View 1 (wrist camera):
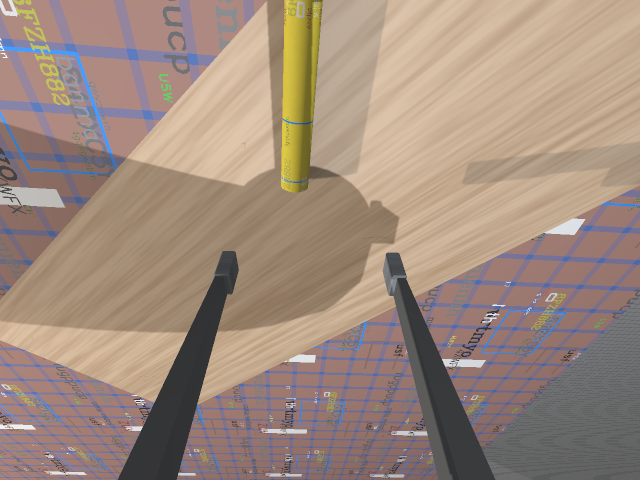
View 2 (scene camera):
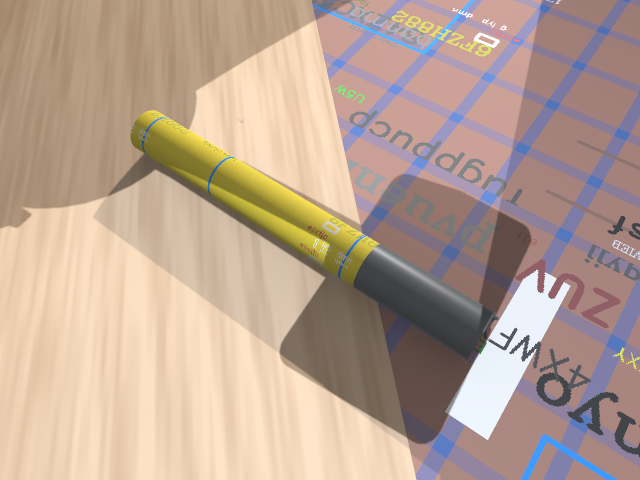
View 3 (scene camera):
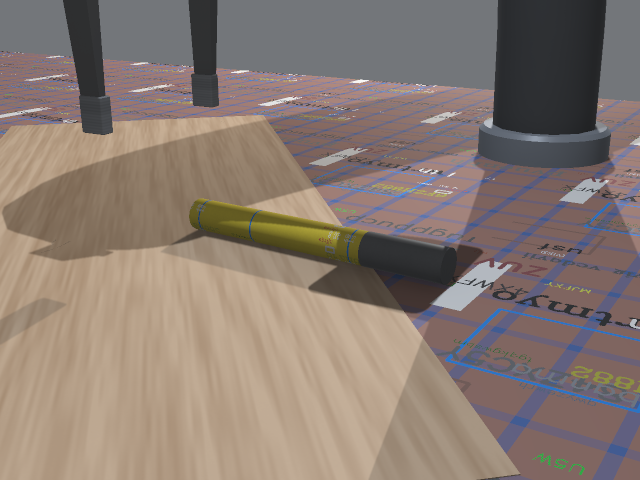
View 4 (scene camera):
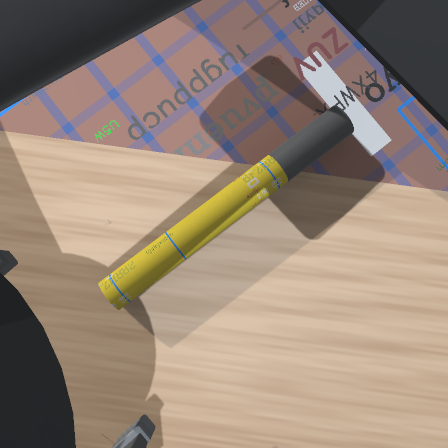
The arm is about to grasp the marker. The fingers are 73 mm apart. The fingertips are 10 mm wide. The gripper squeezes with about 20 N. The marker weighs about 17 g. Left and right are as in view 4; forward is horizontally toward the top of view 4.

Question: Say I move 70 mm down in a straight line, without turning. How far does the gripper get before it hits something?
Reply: About 59 mm
